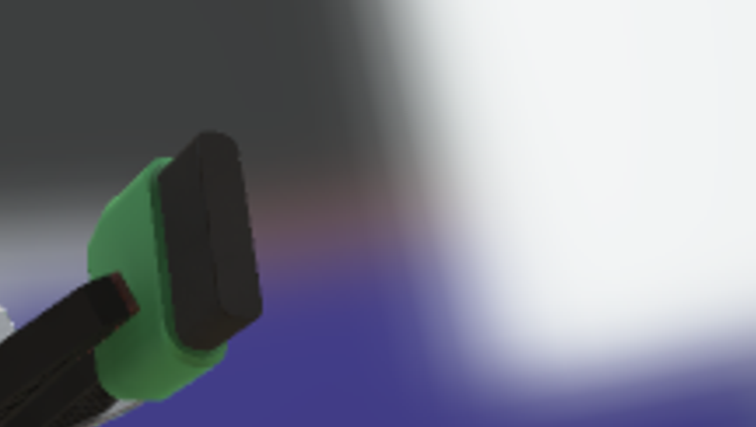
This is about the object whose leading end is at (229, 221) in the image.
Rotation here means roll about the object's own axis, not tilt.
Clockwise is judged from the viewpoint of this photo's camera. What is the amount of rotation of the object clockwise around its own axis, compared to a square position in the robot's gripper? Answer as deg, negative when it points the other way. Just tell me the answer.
27
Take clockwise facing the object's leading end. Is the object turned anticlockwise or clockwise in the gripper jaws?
clockwise
